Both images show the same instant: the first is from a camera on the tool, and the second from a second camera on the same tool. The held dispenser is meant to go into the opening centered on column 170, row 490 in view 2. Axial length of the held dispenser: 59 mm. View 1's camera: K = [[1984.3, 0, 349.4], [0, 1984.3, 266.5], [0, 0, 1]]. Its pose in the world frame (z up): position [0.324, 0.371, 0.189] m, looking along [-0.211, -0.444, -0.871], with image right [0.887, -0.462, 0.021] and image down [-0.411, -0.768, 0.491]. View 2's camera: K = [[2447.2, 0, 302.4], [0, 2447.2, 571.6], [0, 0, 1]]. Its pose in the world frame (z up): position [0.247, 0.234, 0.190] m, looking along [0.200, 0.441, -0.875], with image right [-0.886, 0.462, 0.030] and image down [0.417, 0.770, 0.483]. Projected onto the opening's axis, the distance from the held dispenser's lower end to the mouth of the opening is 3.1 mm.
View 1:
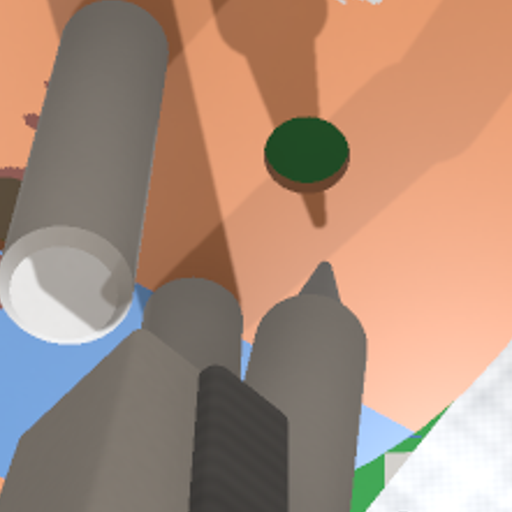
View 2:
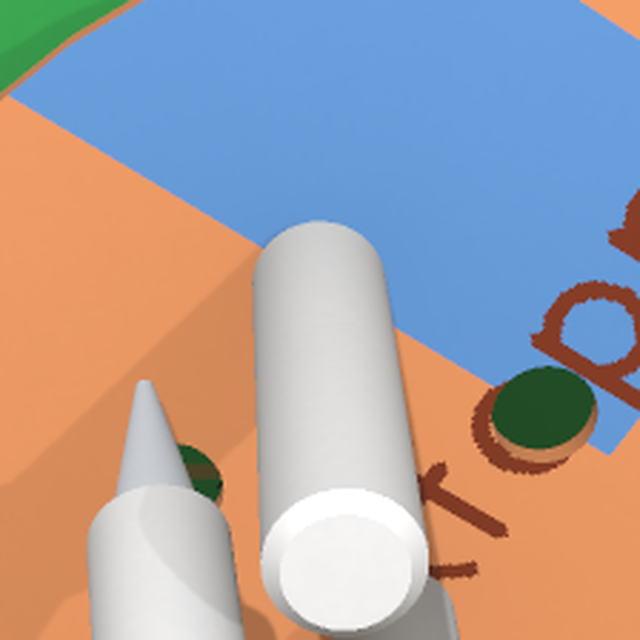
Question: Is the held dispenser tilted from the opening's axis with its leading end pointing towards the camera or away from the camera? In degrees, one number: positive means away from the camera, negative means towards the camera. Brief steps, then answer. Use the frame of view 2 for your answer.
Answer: If it were straight, the held dispenser would be seen about 25° from end-on
It's seen about 33° from end-on
Its rear end leans 33 - 25 = 8° away from the camera, so its leading end points towards the camera
So: -8

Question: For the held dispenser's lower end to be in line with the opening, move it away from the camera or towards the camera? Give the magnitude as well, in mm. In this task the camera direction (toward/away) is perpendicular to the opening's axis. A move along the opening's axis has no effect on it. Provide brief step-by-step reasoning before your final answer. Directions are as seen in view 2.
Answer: View 2: leading end at x=144, y=387, opening at x=170, y=490
View 1: leading end at x=324, y=267, opening at x=306, y=155
Let g be the gap along the axis, d the offset away from view 2's camera, and s the offset to the right in view 2
s ≈ -2.2 mm
In view 2 it looks -7.0 mm out along the axis: 0.45 g + 0.89 d + 0.01 s = -7.0
In view 1 it looks 10.0 mm out along the axis: 0.44 g - 0.9 d - 0.06 s = 10.0
Solving: g = 3.1 mm, d = -9.4 mm
So: Away, 9.4 mm

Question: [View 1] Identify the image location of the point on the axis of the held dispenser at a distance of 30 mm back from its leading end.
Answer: x=299, y=409

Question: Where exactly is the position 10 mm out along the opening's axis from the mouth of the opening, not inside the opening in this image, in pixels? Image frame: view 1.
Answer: x=307, y=208

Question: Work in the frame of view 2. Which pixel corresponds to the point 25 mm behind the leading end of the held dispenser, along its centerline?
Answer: x=165, y=611

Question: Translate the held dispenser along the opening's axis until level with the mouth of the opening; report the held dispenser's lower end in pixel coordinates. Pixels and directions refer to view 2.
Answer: x=145, y=368

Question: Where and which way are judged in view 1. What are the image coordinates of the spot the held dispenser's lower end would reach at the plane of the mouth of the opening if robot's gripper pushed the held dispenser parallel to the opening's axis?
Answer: x=324, y=250
